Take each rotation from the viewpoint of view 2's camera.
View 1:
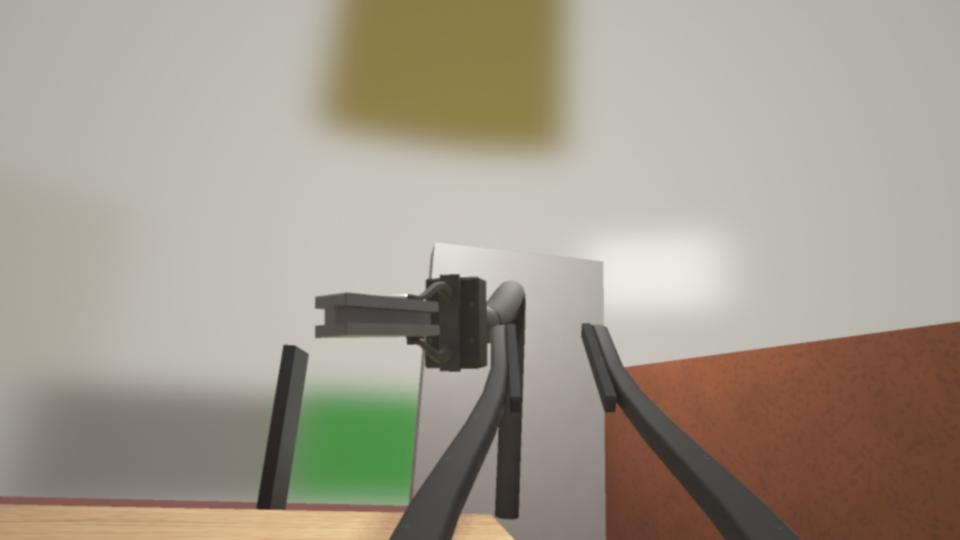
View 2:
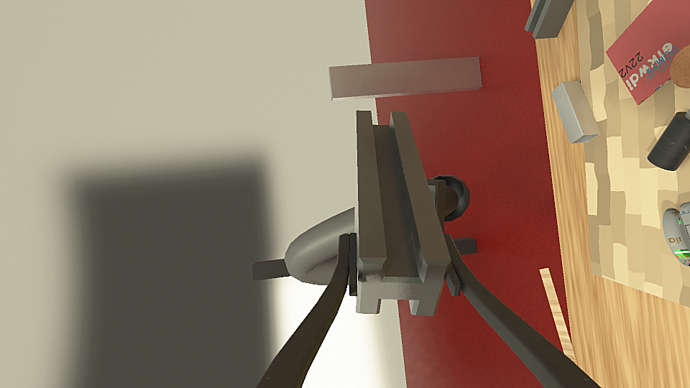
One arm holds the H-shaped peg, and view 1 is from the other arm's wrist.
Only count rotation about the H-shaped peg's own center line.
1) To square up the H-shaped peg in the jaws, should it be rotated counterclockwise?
yes
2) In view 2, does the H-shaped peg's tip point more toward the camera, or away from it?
away
